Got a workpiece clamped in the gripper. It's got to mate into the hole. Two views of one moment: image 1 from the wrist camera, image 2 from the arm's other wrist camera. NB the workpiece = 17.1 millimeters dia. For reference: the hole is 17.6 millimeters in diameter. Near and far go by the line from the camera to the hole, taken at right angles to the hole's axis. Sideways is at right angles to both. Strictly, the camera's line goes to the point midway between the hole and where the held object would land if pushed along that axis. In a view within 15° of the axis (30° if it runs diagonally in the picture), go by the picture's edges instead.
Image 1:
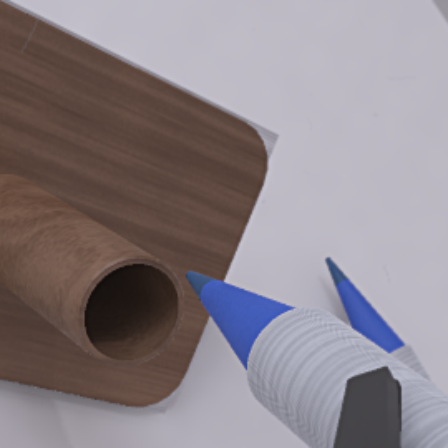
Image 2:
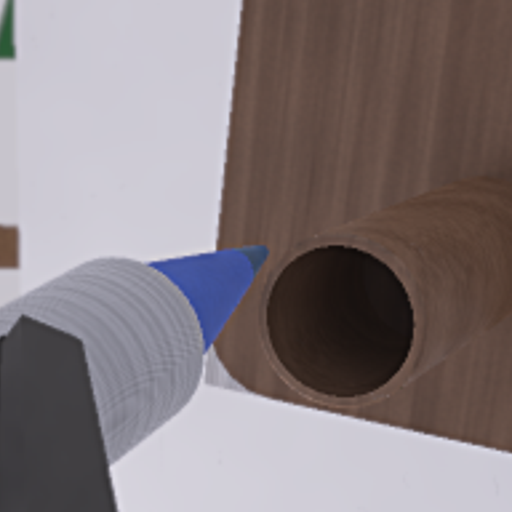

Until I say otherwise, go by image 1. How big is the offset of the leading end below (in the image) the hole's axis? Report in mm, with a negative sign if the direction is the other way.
-10.9
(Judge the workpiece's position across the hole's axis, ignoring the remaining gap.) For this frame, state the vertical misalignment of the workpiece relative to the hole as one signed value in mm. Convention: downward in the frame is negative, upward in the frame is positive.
+10.9 mm
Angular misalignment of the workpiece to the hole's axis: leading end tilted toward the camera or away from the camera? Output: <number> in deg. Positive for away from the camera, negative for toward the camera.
3
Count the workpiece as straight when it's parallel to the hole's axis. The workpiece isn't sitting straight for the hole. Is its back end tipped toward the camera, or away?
Toward
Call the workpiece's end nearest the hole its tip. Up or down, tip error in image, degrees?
Up 4°
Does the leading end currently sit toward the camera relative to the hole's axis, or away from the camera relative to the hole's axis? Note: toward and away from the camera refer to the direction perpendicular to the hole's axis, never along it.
Away
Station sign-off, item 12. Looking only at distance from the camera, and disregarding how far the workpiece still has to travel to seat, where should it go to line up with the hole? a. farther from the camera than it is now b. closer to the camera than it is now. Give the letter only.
b
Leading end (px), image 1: x=190, y=275
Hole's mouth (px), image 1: x=132, y=312
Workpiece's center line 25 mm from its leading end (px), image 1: x=256, y=327
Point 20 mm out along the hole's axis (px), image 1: x=191, y=353
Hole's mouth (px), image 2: x=338, y=322
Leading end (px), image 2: x=261, y=252
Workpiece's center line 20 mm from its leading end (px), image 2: x=194, y=295
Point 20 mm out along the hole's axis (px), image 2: x=270, y=357
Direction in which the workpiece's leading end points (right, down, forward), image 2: [0.48, -0.30, 0.83]
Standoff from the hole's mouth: 1.7 mm
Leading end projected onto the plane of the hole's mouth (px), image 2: x=267, y=249
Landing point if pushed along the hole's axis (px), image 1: x=185, y=272
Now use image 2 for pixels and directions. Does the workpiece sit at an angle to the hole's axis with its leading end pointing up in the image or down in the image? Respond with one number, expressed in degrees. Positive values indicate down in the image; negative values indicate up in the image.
-5
